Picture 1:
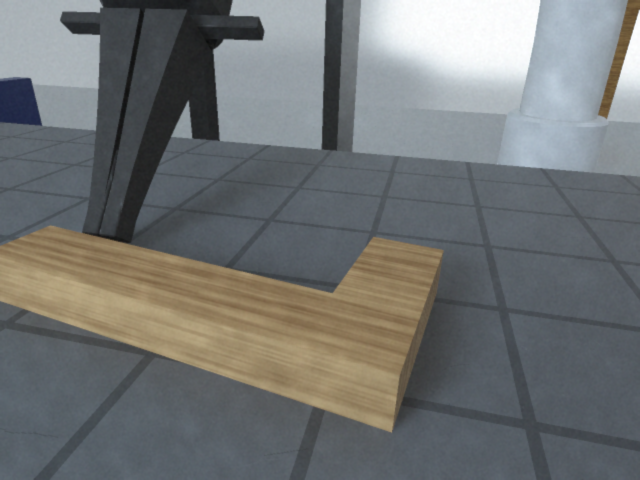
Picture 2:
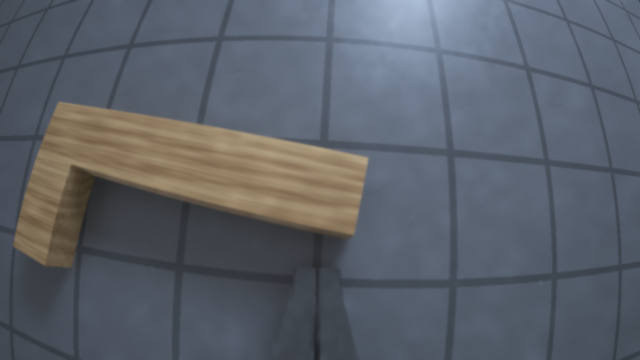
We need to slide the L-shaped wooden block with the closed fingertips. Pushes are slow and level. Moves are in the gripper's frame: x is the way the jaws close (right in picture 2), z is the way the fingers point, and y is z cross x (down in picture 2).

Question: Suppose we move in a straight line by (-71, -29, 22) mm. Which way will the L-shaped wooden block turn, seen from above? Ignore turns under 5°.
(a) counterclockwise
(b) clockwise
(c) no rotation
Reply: a

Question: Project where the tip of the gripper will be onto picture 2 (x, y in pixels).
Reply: (144, 174)
